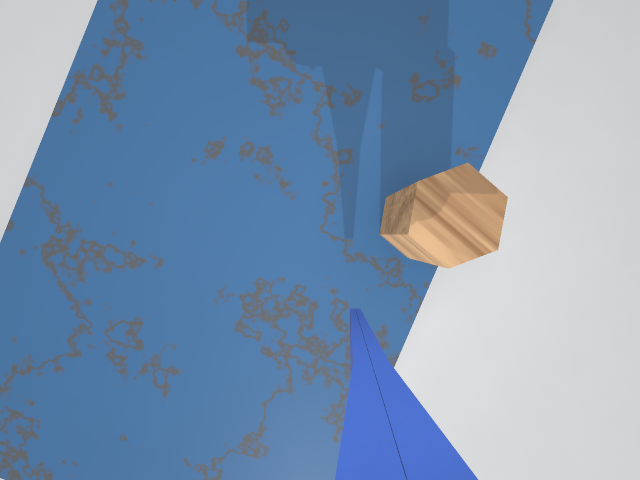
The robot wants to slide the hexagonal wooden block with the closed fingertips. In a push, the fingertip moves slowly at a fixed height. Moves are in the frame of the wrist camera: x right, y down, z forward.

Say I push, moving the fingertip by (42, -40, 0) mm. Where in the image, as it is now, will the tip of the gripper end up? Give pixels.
(448, 222)

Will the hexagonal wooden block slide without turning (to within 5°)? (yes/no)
no

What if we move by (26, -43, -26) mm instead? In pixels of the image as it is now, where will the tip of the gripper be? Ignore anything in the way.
(440, 209)

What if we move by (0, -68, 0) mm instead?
(354, 160)

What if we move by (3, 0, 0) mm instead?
(361, 311)
